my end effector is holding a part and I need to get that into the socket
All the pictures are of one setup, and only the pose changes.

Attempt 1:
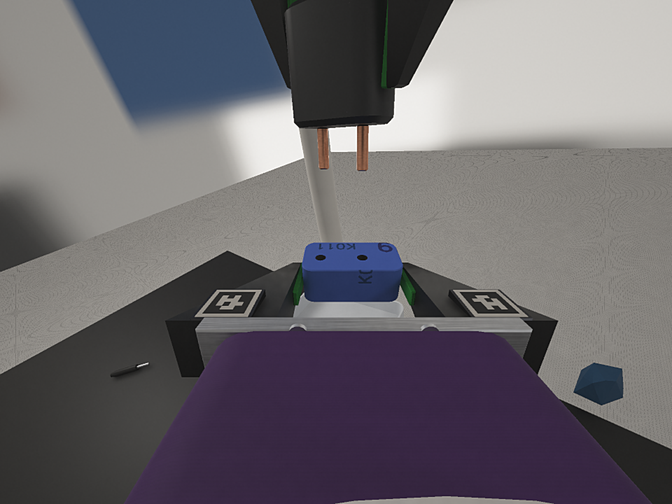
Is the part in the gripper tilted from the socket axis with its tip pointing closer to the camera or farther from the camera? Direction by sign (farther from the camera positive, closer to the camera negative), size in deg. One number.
-8

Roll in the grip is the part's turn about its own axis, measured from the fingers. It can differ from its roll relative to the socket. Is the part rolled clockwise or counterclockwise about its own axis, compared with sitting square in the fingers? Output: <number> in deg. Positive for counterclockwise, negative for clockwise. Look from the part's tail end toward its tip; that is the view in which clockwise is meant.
7

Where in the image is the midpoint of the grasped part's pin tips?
[342, 169]

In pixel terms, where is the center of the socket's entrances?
[341, 257]

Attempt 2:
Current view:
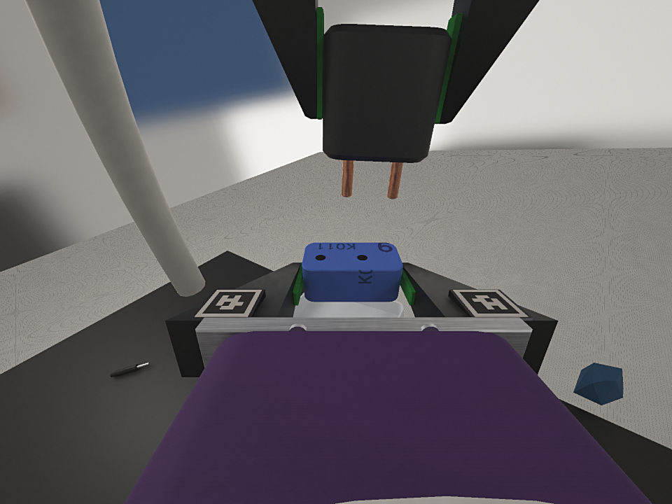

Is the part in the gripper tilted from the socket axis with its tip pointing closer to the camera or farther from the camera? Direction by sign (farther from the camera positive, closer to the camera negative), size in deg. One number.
0

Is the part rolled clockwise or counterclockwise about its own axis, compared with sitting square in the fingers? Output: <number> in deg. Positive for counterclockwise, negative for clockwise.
-2

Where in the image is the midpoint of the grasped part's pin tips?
[369, 196]

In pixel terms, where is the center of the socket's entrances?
[341, 257]
